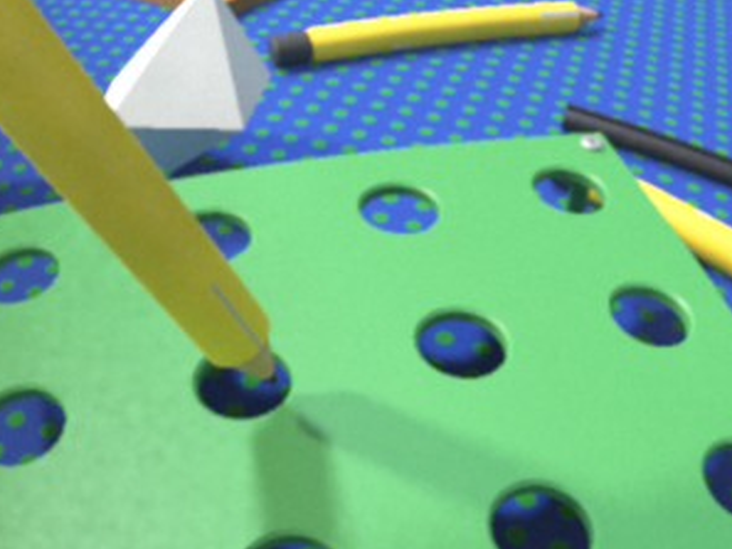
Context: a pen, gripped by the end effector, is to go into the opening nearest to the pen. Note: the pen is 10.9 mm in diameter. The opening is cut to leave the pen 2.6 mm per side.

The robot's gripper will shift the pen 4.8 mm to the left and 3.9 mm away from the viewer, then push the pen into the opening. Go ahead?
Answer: Not yet. Swing the pen's top 21° to the right and 6° away from the viewer, pivoting on its lower end. Then make that move, and slide it straight in.
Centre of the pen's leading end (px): (274, 381)
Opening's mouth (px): (244, 379)
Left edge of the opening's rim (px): (196, 383)
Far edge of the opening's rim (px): (241, 343)
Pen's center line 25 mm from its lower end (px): (202, 293)
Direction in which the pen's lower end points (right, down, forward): [0.34, 0.38, 0.86]
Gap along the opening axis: 3.2 mm
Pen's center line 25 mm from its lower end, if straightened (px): (266, 265)
